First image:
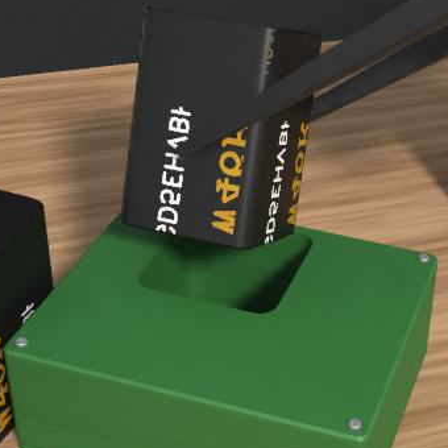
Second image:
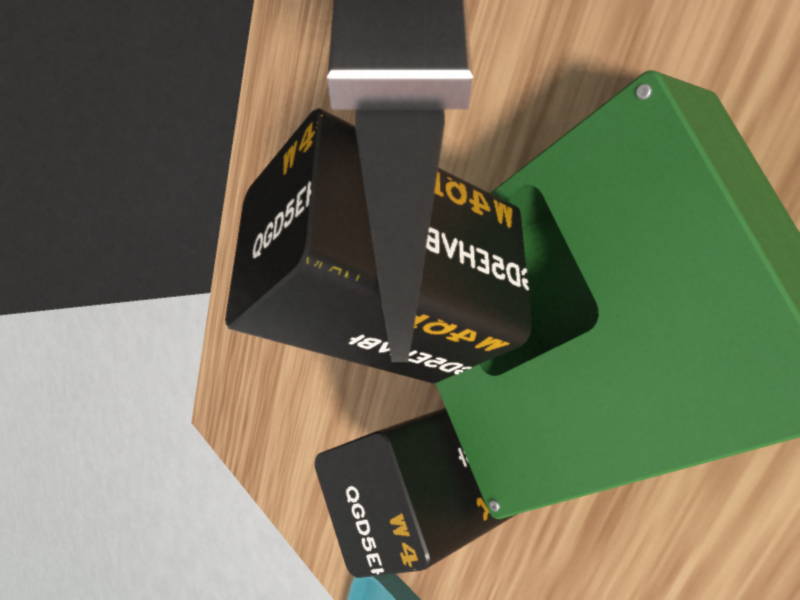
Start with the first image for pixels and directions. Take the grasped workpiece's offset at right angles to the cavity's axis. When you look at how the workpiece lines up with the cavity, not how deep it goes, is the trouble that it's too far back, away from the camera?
Yes

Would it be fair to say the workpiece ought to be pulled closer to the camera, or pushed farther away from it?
pulled

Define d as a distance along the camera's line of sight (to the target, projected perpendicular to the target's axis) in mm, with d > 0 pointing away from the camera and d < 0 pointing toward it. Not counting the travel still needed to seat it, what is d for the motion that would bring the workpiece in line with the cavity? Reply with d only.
-2.8

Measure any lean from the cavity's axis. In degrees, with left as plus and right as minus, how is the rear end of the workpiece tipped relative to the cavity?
-8°

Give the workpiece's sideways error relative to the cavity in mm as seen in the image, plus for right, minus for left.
-6.8 mm

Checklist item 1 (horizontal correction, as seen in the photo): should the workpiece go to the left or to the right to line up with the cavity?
Right

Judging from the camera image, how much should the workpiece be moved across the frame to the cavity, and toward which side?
6.8 mm toward the right

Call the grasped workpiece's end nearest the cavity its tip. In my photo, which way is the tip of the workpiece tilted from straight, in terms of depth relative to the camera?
Toward the camera
